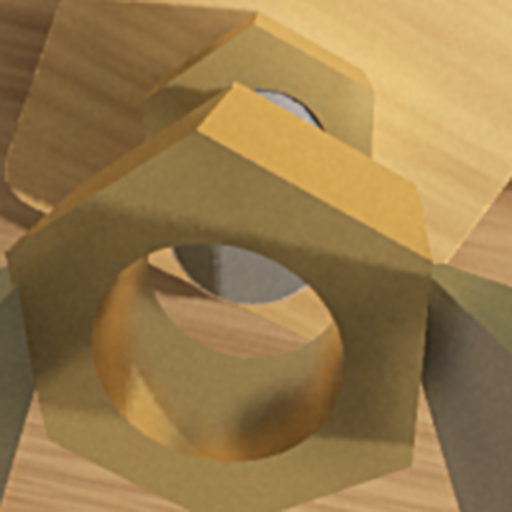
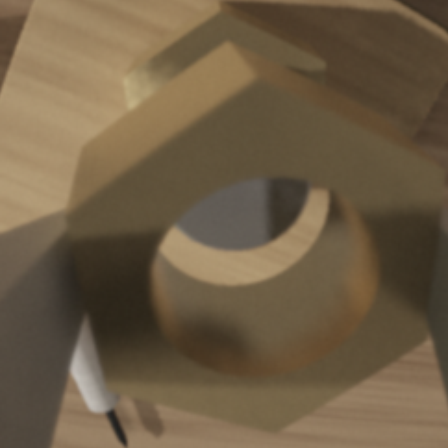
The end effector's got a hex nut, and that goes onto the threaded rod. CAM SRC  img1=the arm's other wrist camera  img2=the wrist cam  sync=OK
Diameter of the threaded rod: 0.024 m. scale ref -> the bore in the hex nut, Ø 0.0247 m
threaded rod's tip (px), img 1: [250, 232]
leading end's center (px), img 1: [246, 271]
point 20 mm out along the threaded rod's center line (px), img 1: [241, 303]
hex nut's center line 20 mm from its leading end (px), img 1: [215, 360]
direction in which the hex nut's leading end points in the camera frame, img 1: [0.17, -0.49, 0.86]
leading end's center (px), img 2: [239, 205]
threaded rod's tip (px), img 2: [235, 186]
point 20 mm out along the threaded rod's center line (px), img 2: [243, 251]
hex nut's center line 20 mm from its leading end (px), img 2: [267, 284]
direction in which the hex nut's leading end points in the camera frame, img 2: [-0.17, -0.48, 0.86]
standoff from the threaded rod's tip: 9.7 mm
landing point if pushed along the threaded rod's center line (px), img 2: [236, 178]
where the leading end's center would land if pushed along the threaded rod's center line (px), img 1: [249, 240]
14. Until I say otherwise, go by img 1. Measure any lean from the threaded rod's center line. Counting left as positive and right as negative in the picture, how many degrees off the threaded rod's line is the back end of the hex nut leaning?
6°
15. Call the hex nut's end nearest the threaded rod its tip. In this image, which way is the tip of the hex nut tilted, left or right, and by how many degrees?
Right, 6 degrees
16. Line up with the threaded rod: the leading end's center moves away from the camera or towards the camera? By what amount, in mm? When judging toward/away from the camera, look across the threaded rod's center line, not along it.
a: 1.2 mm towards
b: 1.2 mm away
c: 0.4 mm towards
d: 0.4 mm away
a
